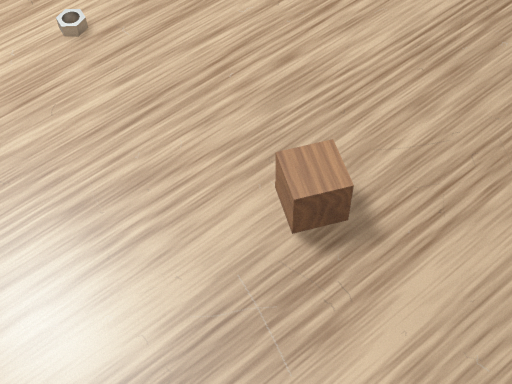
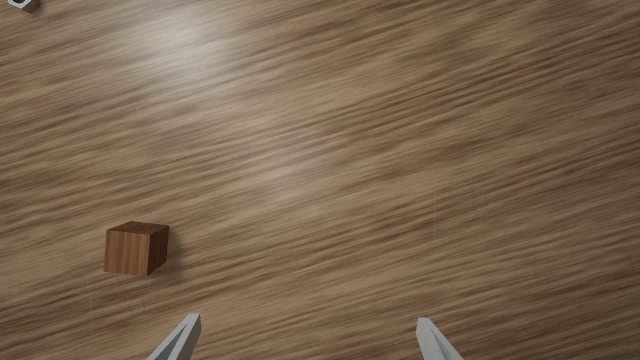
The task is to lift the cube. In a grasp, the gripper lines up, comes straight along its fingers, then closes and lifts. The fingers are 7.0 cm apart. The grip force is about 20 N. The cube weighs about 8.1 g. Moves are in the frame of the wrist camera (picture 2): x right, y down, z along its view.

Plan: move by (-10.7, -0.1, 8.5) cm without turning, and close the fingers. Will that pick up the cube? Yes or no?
Yes

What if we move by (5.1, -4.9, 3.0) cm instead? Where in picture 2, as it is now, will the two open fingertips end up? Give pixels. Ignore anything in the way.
(350, 173) and (516, 177)

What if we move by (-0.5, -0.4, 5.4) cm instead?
(232, 265) and (374, 268)

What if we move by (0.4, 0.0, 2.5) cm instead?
(234, 294) and (408, 297)

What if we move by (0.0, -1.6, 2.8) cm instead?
(226, 252) and (396, 256)

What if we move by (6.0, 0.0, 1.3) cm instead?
(379, 306) and (570, 309)

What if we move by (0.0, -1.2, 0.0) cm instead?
(202, 284) and (418, 289)
